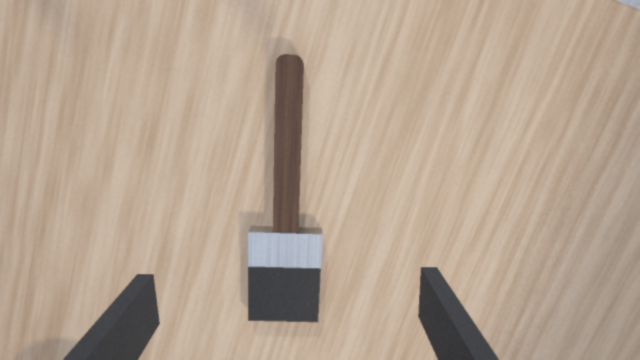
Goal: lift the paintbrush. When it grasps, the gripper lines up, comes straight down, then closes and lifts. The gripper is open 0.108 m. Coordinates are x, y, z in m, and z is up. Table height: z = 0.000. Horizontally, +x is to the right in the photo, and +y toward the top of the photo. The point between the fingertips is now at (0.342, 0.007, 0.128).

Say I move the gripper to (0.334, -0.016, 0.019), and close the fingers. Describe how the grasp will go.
The fingers miss it, and close on air.

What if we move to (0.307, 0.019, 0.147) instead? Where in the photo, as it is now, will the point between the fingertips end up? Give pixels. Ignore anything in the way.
(188, 291)

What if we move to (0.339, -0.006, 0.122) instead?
(285, 313)

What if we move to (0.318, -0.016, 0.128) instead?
(233, 342)

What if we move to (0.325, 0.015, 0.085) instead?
(261, 235)
